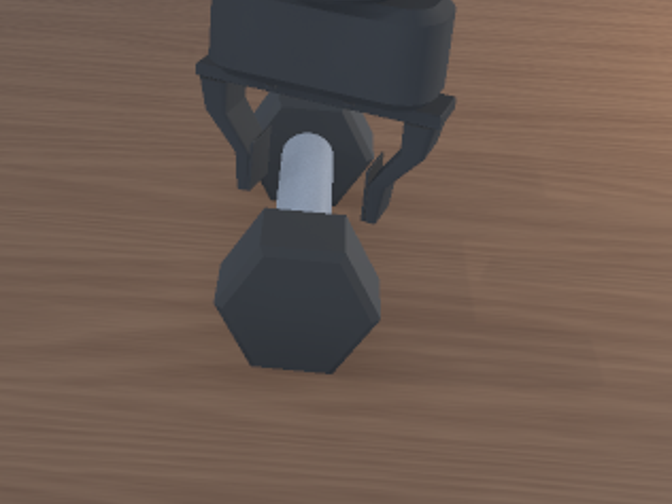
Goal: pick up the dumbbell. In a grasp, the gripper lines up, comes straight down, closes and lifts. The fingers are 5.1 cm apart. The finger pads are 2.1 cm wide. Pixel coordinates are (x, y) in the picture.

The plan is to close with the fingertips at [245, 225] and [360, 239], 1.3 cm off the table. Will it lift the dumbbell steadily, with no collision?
Yes
